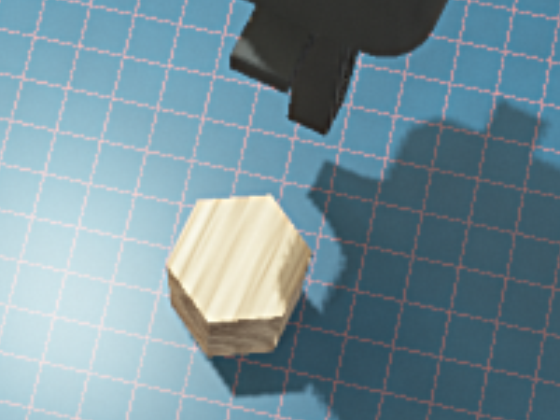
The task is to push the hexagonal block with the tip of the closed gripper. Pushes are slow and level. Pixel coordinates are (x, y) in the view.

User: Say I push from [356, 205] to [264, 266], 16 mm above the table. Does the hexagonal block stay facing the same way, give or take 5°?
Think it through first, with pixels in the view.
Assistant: In the view, it goes mostly left.
The center of mass is at [237, 280].
The push's line passes through the center of mass.
Pushing left, through the center of mass, slides it with almost no turn.
Answer: Yes
